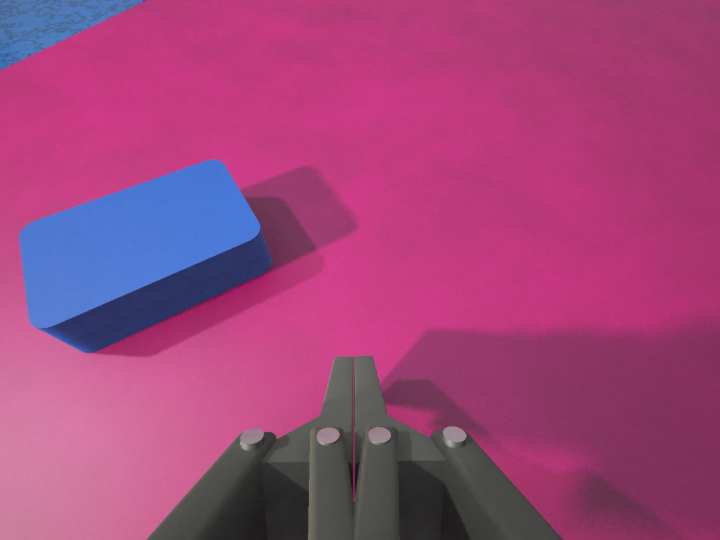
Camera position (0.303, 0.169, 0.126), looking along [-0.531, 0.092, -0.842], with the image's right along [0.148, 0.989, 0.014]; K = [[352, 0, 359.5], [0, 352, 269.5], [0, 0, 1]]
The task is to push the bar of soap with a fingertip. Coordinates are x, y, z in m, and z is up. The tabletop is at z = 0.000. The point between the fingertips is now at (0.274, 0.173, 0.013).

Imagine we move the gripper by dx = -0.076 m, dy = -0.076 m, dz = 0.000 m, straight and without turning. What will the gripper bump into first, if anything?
The bar of soap

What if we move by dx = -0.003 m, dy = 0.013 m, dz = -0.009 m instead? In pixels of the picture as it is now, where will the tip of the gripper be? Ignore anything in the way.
(388, 378)
